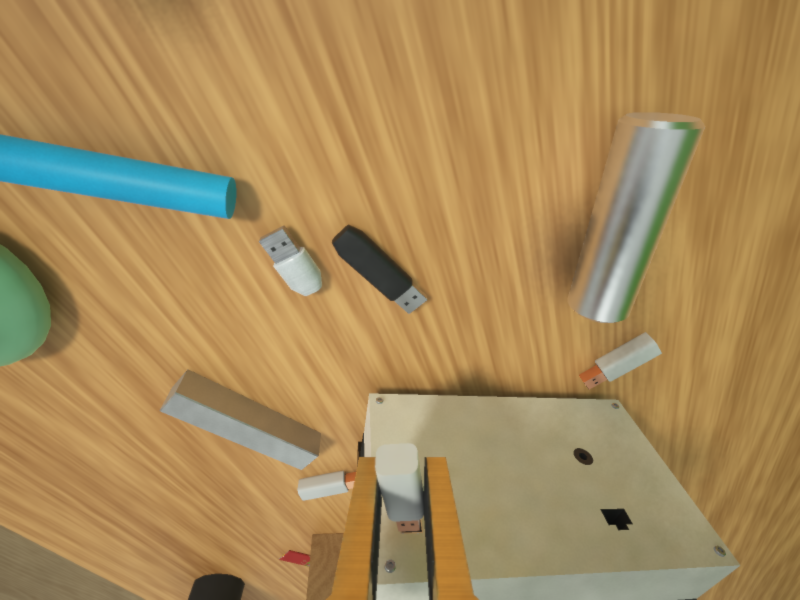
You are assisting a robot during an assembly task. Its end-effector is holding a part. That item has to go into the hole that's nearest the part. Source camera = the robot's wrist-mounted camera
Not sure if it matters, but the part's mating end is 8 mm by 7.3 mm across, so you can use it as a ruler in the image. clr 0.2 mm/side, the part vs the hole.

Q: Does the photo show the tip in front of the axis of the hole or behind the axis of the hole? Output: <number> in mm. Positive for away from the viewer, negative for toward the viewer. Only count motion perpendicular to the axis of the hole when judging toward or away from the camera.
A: -4.9
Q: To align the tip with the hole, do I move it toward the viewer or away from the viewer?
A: Away
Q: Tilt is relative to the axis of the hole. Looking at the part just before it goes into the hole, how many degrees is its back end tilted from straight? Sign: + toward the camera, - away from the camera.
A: +8°
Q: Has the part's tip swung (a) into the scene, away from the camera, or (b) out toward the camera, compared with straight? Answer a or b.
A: a
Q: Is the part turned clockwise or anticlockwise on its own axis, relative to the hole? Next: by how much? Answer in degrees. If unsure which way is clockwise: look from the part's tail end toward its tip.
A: 6 degrees clockwise
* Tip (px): [409, 521]
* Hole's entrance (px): [410, 522]
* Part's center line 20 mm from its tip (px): [403, 495]
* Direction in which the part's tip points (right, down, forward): [0.10, 0.79, 0.60]
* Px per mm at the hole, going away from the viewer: 2.4
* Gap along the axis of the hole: 9.4 mm
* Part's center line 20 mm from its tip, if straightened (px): [417, 491]
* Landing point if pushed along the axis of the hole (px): [405, 533]
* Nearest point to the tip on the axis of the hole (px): [414, 509]
